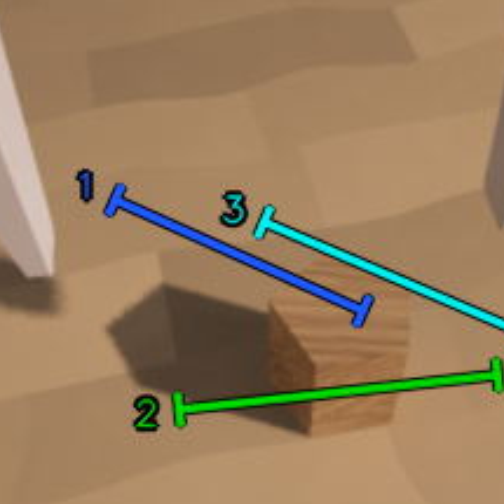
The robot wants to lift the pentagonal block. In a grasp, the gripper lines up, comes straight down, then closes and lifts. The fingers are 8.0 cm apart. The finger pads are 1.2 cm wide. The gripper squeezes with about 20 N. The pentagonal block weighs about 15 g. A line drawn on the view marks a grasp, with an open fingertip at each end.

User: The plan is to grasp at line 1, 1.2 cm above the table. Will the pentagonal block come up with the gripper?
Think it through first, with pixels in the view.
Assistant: Open fingertips: [115, 200] and [362, 310]
Way in: a finger hits the pentagonal block at [368, 264].
Answer: No
